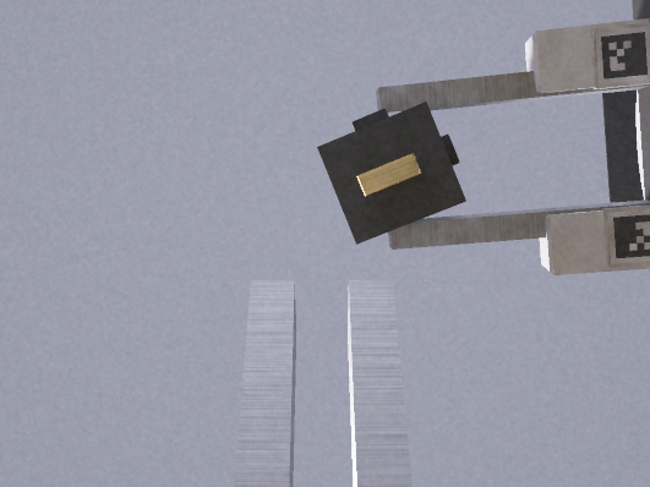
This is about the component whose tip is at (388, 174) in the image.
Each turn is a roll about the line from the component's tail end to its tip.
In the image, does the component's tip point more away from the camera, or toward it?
Toward

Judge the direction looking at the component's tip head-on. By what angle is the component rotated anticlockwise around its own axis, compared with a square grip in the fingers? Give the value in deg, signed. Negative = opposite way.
17

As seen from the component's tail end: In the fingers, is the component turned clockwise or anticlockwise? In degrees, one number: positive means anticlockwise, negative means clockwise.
-17

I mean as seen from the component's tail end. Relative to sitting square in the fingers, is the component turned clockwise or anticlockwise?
Clockwise

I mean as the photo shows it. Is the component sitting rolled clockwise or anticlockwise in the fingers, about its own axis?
Anticlockwise
